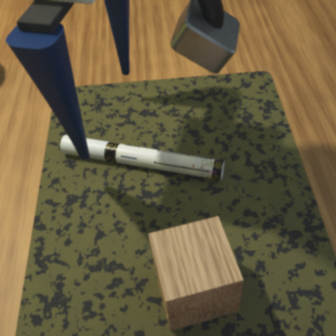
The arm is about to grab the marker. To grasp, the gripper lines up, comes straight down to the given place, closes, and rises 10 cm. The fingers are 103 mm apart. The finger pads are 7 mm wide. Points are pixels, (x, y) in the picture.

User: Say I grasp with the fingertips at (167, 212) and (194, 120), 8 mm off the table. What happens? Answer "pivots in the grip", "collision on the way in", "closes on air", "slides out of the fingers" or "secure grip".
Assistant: secure grip
